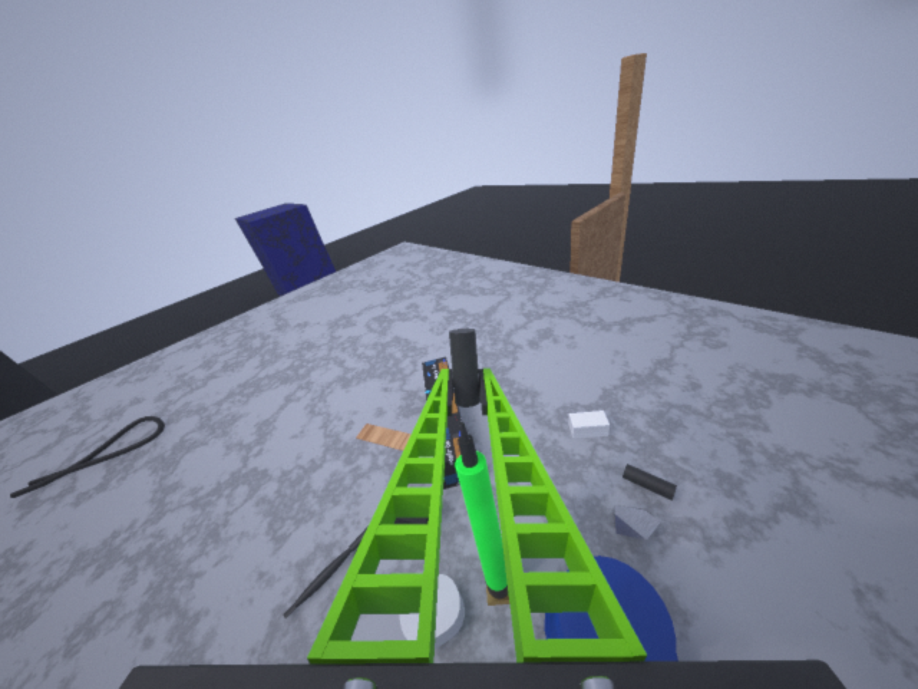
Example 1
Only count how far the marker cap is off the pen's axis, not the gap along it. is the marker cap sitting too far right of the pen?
yes
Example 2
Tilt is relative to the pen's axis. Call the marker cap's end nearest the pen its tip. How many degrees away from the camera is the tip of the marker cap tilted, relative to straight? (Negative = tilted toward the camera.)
-13°
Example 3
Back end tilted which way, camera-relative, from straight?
Away from the camera.
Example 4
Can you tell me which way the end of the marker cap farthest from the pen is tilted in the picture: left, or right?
Right
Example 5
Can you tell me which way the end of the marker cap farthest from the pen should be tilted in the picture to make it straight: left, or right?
Left
